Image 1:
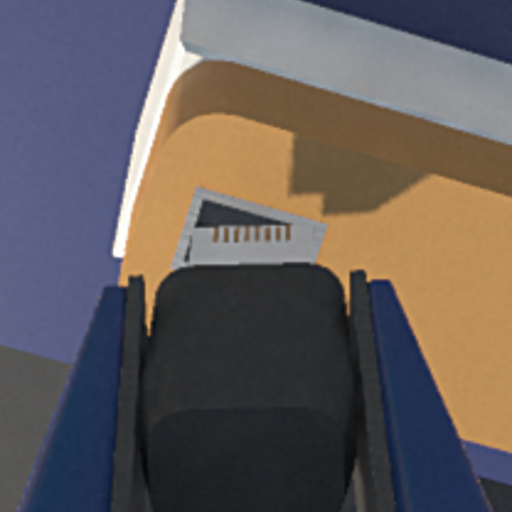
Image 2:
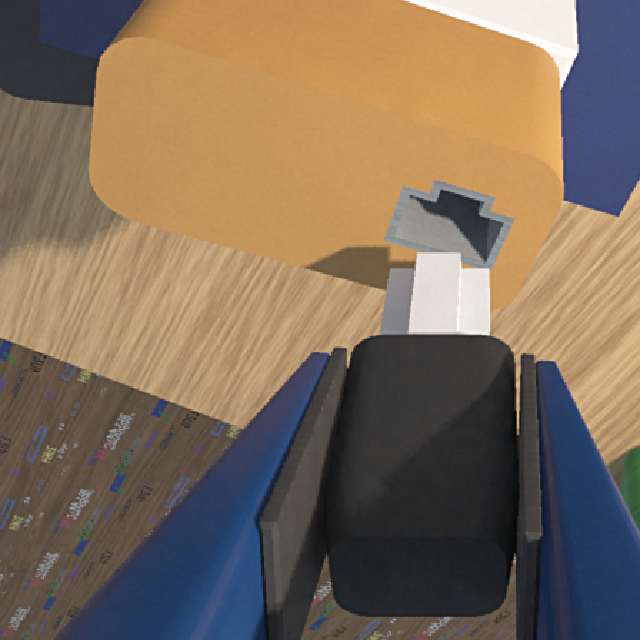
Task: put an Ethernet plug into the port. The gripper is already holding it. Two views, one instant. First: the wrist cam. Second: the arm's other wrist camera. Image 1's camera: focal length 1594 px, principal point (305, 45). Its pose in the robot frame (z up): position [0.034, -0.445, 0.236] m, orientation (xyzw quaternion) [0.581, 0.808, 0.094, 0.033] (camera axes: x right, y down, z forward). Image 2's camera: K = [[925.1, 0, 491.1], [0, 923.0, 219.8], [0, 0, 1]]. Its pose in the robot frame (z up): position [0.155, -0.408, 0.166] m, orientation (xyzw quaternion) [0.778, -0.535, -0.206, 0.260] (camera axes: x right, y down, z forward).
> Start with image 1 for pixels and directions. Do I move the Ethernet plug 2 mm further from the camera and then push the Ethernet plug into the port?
No. Tilt the Ethernet plug's back end 3 deg to the right and 5 deg nearer to the camera, pivoting on its tip. Roll it 19 deg clockwise, as seen from its back end. Then make that move, and guide it straight in.
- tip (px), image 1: (253, 256)
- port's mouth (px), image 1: (249, 246)
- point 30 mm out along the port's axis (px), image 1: (256, 356)
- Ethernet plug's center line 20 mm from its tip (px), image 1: (250, 351)
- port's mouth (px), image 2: (448, 229)
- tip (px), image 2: (440, 289)
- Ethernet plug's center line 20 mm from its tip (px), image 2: (431, 410)
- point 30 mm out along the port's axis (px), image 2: (425, 419)
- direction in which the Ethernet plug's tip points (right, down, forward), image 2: [0.00, -0.55, 0.84]
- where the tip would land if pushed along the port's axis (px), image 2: (446, 241)
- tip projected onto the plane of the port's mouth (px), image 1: (251, 228)
